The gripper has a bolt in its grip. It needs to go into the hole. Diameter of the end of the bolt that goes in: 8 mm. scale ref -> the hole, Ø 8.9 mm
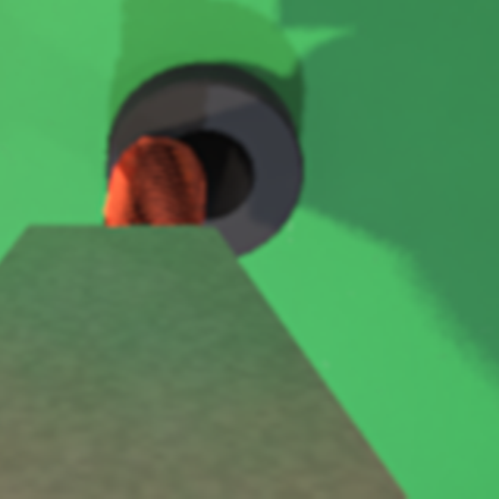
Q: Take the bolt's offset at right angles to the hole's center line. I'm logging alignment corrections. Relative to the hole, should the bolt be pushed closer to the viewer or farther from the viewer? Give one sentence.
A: It should be pushed farther from the viewer.
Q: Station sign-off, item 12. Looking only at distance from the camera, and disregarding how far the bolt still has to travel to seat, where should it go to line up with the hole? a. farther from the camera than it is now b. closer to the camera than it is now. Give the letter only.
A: a
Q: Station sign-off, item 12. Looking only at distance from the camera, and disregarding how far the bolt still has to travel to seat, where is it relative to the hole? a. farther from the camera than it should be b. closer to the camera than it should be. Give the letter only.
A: b
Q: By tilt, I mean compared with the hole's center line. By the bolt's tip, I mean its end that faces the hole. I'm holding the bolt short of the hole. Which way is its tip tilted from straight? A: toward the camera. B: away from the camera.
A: B
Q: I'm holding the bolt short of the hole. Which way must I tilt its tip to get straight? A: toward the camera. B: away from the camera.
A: A
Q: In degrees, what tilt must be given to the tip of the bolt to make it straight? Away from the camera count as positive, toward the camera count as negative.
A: -6.4°
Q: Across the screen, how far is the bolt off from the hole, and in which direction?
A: 4 mm to the left
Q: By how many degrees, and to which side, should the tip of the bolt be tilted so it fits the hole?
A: 4.0° to the left
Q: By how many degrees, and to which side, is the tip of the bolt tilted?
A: 4.0° to the right
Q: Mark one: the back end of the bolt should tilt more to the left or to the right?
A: right
